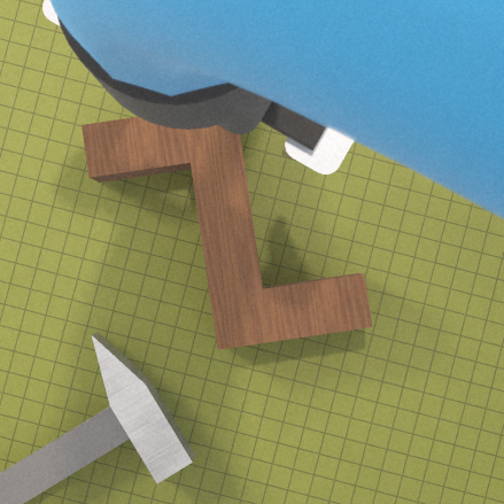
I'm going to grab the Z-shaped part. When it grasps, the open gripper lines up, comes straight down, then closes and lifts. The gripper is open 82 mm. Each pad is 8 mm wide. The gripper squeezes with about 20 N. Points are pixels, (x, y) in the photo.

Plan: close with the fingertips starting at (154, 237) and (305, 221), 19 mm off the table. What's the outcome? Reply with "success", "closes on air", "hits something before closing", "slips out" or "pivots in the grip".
success
